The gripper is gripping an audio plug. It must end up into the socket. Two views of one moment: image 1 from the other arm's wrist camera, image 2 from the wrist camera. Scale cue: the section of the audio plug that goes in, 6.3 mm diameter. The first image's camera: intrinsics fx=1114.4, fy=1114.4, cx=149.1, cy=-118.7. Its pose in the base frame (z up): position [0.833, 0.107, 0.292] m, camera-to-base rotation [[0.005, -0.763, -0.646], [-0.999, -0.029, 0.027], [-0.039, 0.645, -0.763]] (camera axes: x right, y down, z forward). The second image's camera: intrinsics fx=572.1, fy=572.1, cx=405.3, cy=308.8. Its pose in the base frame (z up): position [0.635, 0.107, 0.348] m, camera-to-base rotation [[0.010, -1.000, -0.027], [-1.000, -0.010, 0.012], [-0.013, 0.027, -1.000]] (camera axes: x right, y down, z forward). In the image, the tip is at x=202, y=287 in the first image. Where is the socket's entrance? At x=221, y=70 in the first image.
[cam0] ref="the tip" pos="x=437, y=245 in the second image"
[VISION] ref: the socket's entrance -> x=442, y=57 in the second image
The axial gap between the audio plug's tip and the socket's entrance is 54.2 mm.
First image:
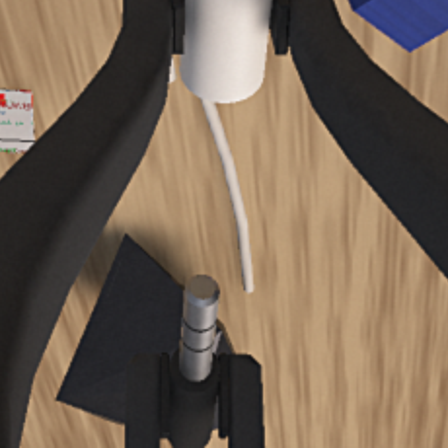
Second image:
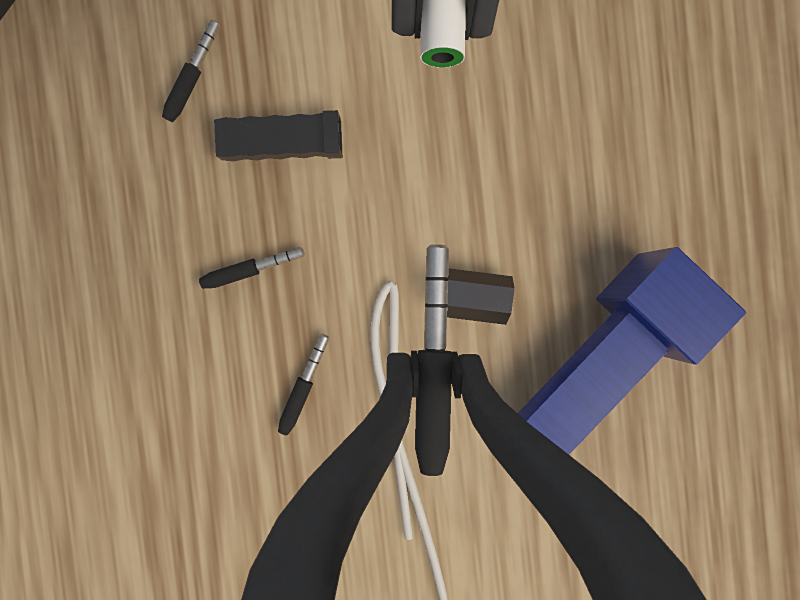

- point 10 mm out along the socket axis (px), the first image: x=218, y=115
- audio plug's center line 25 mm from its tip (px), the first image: x=195, y=355
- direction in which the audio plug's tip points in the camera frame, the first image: [0.02, -0.76, -0.65]
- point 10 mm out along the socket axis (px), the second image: x=441, y=92
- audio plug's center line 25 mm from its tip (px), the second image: x=435, y=333
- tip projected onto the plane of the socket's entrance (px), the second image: x=441, y=54
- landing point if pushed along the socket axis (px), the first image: x=218, y=79

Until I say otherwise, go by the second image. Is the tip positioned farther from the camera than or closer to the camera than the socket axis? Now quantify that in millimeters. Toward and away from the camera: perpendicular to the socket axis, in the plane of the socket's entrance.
1.7 mm closer

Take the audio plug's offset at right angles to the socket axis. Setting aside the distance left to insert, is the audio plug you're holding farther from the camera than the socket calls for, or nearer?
Nearer

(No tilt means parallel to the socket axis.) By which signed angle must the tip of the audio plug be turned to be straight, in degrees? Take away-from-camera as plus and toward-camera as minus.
+3°

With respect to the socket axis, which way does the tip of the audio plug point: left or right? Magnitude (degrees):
1 deg right

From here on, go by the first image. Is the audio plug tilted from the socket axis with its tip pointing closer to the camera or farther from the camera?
closer

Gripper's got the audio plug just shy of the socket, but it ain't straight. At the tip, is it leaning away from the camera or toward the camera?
Toward
